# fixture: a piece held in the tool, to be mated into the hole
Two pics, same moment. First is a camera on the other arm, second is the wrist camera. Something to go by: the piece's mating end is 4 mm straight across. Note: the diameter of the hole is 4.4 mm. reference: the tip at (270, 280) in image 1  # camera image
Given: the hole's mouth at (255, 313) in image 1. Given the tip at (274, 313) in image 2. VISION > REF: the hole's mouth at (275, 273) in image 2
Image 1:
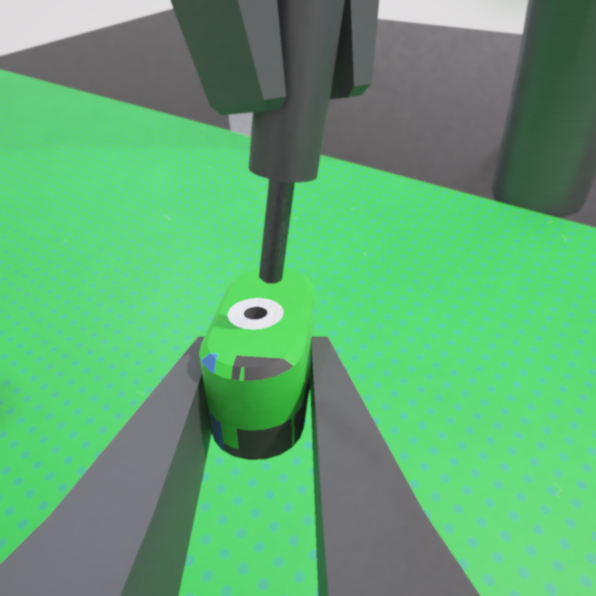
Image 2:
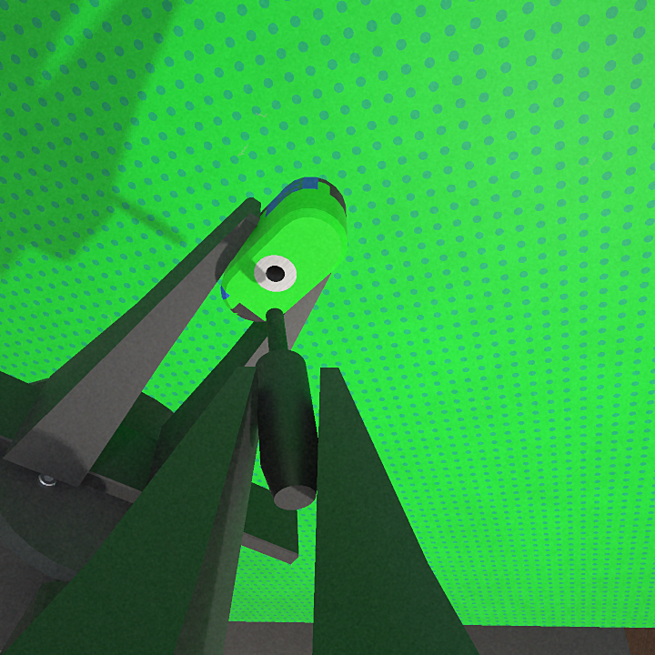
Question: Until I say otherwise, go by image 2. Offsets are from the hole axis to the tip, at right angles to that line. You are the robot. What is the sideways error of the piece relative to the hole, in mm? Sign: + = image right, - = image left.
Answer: +1 mm
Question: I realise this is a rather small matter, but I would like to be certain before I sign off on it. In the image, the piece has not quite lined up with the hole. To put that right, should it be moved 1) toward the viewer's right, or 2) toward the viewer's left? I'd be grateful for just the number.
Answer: 2
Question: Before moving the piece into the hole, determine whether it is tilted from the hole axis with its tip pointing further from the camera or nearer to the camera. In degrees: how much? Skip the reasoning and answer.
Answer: 1° nearer
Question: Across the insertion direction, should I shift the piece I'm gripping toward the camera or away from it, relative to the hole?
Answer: I should shift it toward the camera.
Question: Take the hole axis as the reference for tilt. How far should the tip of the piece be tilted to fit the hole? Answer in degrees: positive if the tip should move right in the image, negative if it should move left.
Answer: +9°
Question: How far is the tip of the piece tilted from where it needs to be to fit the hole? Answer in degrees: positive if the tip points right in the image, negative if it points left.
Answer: -9°
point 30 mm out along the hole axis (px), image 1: (244, 144)
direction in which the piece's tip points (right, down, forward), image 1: [-0.13, 0.87, 0.48]
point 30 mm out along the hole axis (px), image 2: (262, 356)
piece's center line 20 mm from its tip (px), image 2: (281, 375)
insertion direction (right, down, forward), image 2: [0.00, -0.60, 0.80]
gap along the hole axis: 9 mm
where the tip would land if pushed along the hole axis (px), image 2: (277, 291)
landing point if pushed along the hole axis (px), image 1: (272, 325)
